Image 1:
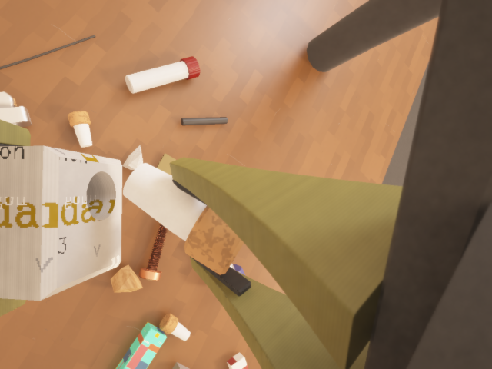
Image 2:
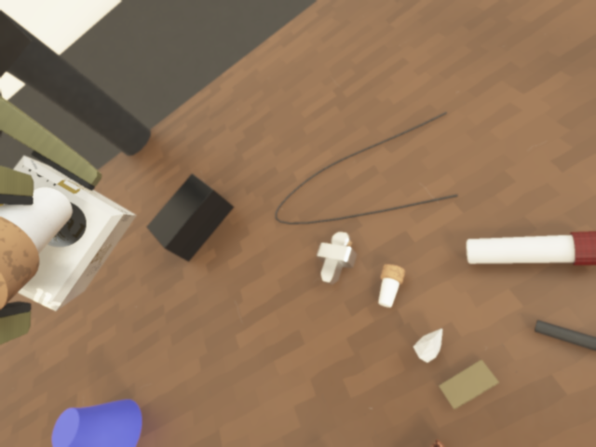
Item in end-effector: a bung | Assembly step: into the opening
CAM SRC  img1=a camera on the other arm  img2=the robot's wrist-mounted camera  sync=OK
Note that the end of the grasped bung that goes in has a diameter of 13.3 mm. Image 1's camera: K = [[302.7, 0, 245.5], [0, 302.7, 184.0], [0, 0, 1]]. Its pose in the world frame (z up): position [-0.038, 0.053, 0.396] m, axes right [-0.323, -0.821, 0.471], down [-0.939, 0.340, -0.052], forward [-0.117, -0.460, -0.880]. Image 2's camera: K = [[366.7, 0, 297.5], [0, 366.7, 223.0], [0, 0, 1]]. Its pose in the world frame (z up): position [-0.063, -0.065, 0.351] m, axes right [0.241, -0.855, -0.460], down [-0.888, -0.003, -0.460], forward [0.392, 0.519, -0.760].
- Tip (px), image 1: (136, 180)
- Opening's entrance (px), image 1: (102, 195)
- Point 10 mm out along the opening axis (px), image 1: (136, 196)
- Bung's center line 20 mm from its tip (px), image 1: (199, 218)
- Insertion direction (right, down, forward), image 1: [-0.99, 0.00, 0.13]
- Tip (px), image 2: (50, 206)
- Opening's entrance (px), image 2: (60, 223)
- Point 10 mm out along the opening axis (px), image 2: (47, 223)
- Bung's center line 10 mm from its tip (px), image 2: (27, 224)
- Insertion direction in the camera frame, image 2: [-0.30, -0.01, 0.95]
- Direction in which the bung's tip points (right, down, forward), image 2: [-0.04, -0.46, 0.89]
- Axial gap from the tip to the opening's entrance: 11.0 mm
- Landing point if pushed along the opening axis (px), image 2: (63, 207)
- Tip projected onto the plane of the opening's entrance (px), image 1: (98, 179)

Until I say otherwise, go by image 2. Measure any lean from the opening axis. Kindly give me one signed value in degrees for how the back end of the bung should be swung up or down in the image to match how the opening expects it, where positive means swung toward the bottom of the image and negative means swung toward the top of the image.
-28°

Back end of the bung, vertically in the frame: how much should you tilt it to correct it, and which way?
28°, up

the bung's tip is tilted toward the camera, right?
yes

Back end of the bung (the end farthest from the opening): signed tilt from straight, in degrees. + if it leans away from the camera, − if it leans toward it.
14°

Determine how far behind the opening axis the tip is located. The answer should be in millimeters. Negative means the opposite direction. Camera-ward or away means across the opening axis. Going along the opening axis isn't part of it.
-0.7

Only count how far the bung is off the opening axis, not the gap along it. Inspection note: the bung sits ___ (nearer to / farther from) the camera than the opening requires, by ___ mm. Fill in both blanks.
Nearer to, 0.7 mm

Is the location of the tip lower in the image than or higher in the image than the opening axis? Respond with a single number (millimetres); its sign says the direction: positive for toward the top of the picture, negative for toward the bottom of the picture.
4.7

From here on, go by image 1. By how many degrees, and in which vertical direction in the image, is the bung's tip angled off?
31° up

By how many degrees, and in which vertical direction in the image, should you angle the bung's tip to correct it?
31° down
